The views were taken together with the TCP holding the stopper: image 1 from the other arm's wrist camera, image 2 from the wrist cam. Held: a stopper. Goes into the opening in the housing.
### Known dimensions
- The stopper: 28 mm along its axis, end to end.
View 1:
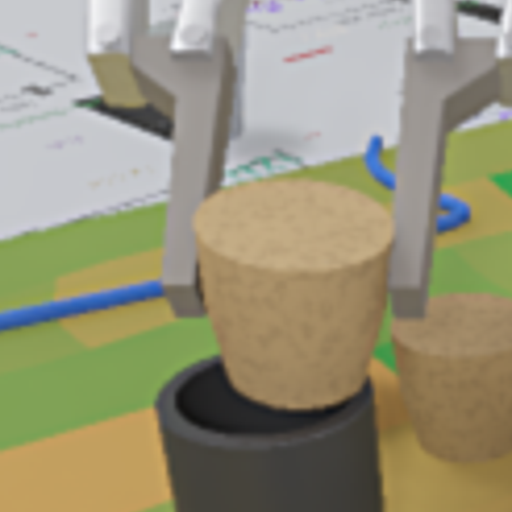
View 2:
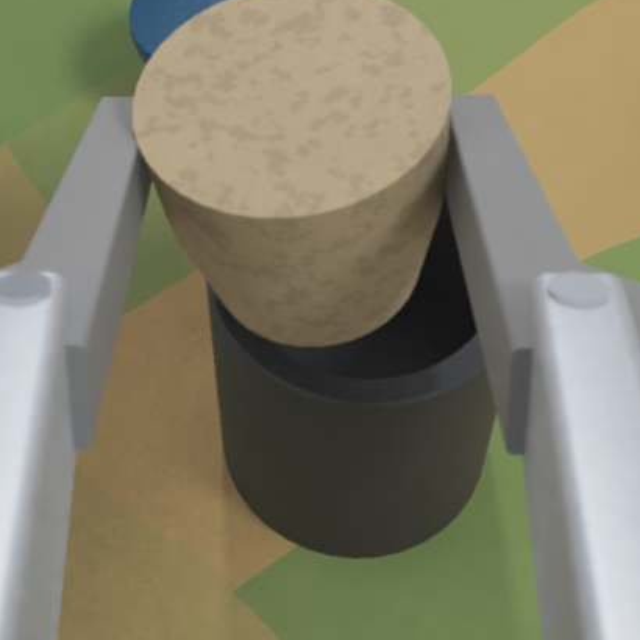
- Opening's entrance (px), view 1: (265, 392)
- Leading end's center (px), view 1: (297, 370)
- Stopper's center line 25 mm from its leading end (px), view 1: (295, 241)
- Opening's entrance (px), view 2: (365, 261)
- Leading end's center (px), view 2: (316, 260)
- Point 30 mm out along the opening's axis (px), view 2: (376, 102)
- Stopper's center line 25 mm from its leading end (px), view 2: (292, 115)
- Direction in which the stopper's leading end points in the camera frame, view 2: [0.17, 0.63, 0.76]
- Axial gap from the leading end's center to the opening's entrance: 3.3 mm
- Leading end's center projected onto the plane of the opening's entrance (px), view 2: (316, 275)
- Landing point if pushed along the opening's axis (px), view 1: (299, 387)
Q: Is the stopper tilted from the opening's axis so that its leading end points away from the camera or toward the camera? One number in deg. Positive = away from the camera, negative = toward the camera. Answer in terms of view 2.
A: -4
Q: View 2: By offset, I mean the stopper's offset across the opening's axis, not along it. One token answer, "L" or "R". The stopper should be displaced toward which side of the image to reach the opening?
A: R
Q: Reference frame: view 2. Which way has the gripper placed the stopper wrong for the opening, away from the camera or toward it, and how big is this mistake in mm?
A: Toward the camera, 2.3 mm.
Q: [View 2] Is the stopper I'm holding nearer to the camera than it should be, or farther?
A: It's nearer than it should be.
